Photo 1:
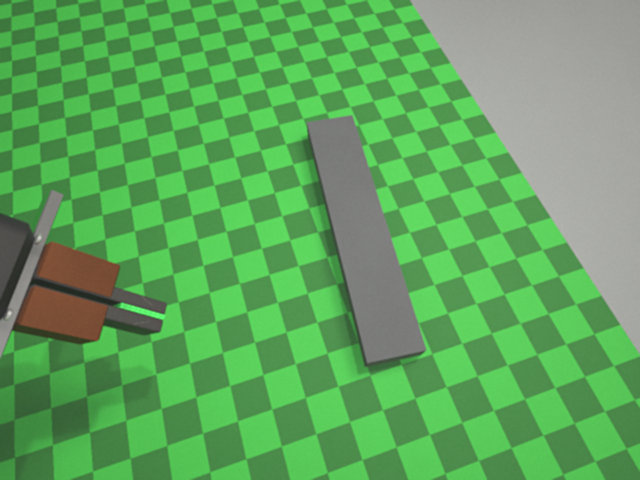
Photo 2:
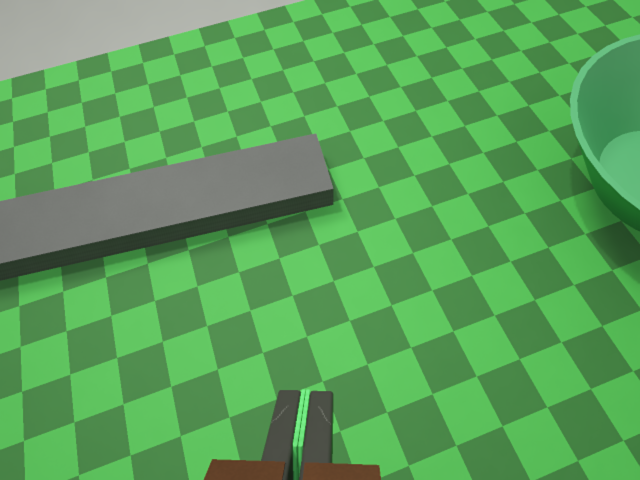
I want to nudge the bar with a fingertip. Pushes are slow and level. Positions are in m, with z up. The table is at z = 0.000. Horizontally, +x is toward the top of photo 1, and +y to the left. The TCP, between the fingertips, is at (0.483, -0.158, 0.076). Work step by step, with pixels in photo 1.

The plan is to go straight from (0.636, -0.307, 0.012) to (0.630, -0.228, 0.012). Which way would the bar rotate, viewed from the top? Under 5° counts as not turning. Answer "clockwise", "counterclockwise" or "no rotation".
Center of mass: (357, 226)
Path: (389, 161) to (295, 167)
Looking along the push, its line passes 0.058 m right of the center of mass.
Pushing on the right turns it counterclockwise.
Answer: counterclockwise
